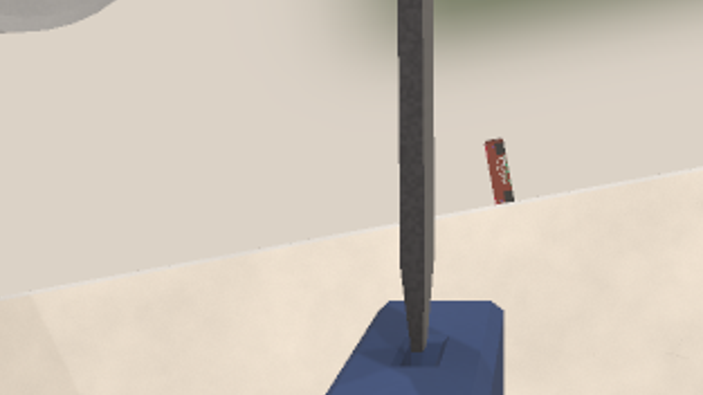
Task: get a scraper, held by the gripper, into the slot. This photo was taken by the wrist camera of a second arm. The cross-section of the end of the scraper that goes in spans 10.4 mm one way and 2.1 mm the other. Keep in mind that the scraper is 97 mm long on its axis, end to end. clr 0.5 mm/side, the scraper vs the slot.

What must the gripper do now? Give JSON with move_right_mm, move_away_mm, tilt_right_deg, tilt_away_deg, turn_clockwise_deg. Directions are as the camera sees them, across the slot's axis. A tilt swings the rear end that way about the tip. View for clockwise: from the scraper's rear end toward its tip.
{"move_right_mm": 0.2, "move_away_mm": -0.2, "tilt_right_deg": 0, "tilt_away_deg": 0, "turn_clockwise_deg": 0}
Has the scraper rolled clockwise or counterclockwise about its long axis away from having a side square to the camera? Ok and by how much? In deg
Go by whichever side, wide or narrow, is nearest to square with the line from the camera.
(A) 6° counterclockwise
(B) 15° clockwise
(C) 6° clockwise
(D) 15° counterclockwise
C
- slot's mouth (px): [421, 349]
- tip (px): [419, 347]
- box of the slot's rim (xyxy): [397, 336, 443, 364]
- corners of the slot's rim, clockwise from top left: [410, 336], [443, 336], [432, 364], [397, 364]
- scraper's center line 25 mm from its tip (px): [416, 67]
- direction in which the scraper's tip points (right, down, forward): [0.00, 1.00, 0.09]
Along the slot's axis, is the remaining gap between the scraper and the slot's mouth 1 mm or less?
yes
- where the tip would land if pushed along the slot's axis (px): [419, 349]
